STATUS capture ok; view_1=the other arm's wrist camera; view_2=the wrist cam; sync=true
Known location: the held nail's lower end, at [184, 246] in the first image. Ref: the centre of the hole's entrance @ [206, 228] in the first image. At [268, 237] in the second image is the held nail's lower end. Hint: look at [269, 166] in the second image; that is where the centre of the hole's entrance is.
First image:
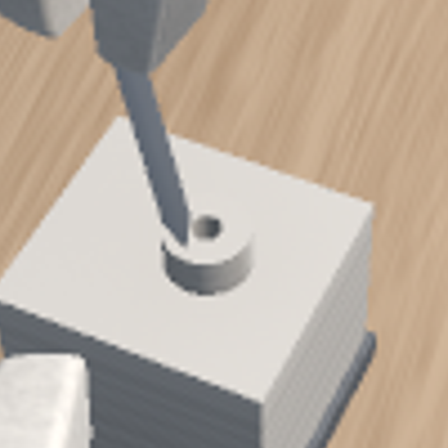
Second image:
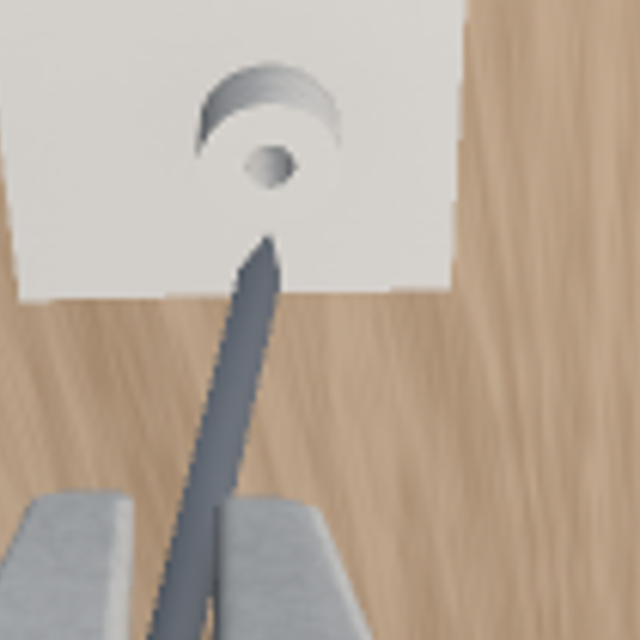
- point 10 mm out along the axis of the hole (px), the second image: [272, 255]
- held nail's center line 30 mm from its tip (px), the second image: [191, 564]
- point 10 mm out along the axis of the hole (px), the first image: [202, 160]
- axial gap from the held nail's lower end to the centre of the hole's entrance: 1.8 mm

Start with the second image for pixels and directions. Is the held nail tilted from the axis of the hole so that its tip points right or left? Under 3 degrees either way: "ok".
right

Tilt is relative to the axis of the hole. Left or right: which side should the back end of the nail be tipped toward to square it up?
Right
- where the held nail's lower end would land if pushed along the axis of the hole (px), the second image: [268, 222]
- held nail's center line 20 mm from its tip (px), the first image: [139, 97]

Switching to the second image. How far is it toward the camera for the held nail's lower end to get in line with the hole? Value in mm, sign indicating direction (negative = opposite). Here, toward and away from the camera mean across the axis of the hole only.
4.2

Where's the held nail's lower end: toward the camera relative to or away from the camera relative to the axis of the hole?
away
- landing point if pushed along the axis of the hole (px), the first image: [185, 257]
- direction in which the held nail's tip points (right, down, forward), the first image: [0.16, 0.62, 0.77]

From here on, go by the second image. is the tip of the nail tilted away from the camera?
no

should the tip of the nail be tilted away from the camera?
yes

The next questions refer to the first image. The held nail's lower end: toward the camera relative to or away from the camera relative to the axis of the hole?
toward

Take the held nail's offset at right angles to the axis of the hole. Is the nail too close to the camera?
Yes.
